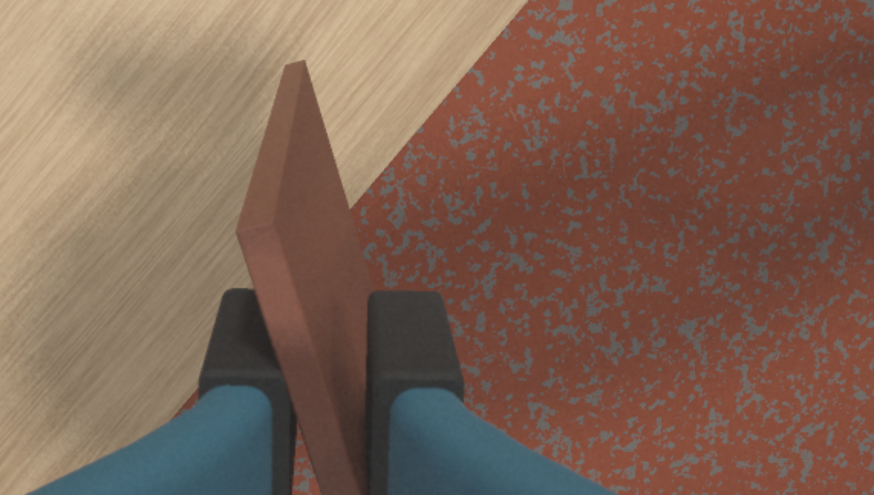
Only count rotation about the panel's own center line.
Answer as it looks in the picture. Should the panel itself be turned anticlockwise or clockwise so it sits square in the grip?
Clockwise
